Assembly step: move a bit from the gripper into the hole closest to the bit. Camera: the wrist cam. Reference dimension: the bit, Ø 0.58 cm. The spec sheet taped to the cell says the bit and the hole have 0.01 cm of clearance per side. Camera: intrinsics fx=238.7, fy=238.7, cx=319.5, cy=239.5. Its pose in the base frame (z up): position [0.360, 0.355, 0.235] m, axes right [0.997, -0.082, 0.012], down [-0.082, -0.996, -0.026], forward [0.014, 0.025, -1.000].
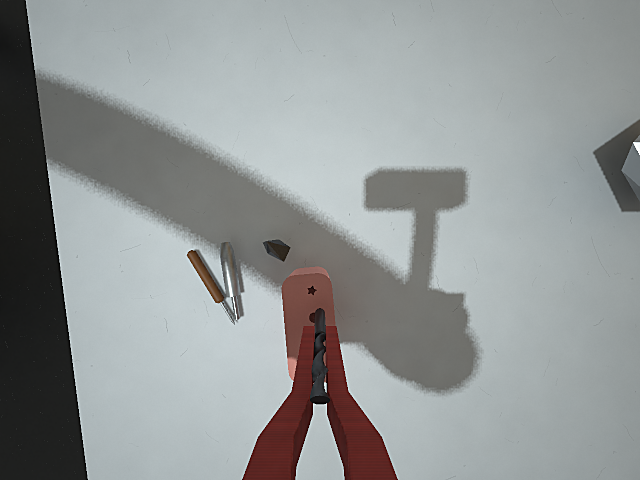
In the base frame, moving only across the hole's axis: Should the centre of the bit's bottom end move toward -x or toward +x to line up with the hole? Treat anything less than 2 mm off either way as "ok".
-x

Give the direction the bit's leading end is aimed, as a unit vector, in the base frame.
[0.02, 0.06, -1.00]

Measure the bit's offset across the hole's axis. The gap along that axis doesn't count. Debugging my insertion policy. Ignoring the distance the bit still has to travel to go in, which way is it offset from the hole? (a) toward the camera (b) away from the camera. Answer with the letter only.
a

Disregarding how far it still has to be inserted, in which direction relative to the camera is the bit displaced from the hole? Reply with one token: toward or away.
toward

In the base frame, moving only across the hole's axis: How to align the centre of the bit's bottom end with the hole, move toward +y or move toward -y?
-y

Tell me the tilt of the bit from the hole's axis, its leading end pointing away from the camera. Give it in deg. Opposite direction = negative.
-4

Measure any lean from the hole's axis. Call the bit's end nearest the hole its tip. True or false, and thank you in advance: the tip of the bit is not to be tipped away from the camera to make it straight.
False

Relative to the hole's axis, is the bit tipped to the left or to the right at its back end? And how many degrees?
left, 1°

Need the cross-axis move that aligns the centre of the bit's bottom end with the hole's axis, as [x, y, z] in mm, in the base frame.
[-3.6, -2.6, 0.0]
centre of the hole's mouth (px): [314, 317]
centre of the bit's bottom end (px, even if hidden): [320, 312]
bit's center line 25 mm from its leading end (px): [320, 330]
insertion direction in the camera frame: [-0.01, 0.03, 1.00]
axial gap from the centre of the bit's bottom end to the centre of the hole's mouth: 0 mm
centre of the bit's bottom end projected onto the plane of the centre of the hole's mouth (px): [320, 312]
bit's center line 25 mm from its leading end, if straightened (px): [320, 327]
